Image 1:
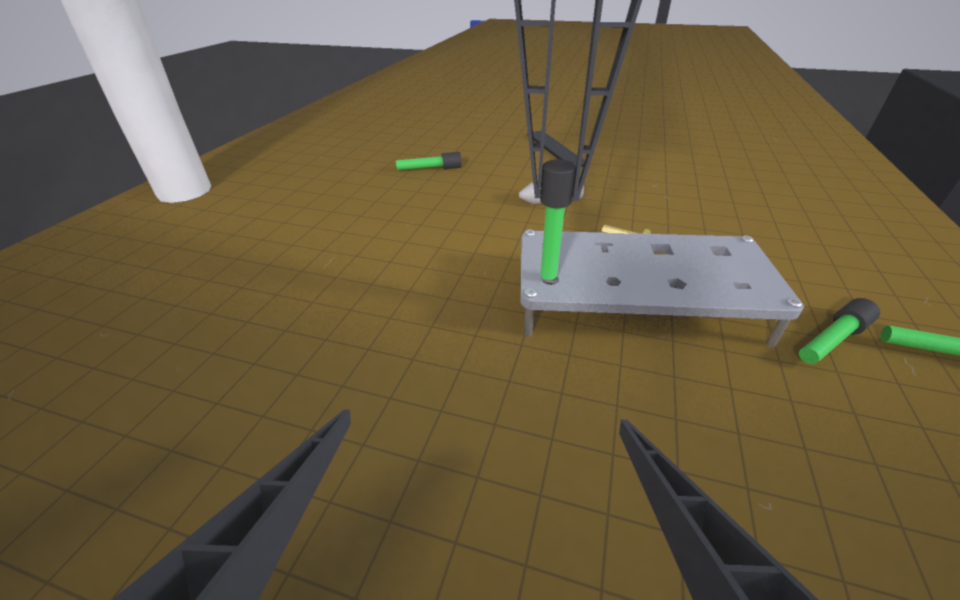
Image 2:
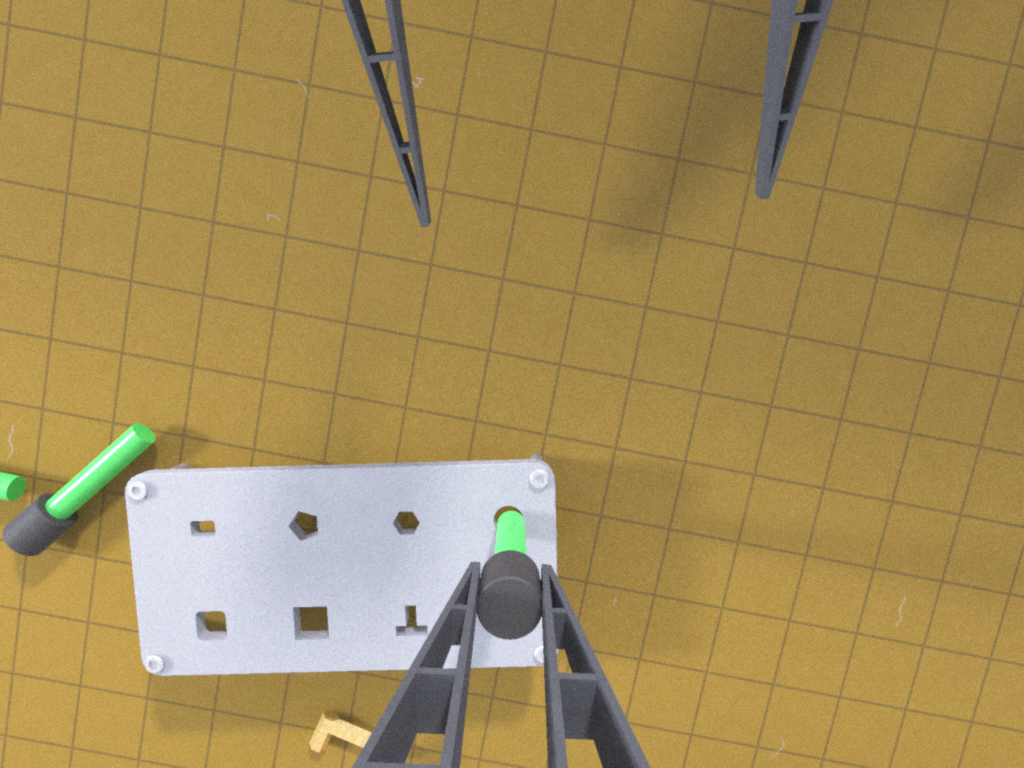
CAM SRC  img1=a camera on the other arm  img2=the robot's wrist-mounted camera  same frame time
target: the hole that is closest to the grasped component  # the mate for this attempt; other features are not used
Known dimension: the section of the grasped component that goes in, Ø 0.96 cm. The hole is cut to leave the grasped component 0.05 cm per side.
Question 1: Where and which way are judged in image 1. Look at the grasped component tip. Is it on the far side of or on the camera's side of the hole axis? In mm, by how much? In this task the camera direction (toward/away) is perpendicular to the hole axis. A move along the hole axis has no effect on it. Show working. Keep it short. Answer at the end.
Image 1: leading end at [548, 274], hole at [550, 279]
Image 2: leading end at [511, 524], hole at [508, 520]
Let g be the gap along the axis, d the offset away from image 1's camera, and s the offset to the right in image 1
s ≈ -1.1 mm
In image 1 it looks 2.6 mm out along the axis: 0.8 g + 0.59 d = 2.6
In image 2 it looks 1.4 mm out along the axis: 0.3 g + 0.95 d - 0.03 s = 1.4
Solving: g = 2.9 mm, d = 0.5 mm
Answer: far side, 0.5 mm
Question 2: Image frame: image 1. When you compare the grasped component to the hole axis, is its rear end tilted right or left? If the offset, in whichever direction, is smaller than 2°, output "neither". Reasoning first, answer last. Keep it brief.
Leading end at [548, 274]
50 mm back along its center line: [556, 195]
If it were straight, that would be at [556, 195]
The difference has a component of 0.0 px right
At about 1.99 px/mm, that's 0.0 / 1.99 = 0.0 mm
Its rear end leans asin(0.0 / 50) = 0° that way
Answer: neither
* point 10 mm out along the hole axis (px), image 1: [551, 265]
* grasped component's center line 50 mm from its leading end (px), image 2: [510, 583]
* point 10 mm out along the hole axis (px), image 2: [508, 529]
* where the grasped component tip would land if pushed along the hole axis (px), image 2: [511, 521]
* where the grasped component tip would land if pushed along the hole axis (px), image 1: [548, 278]
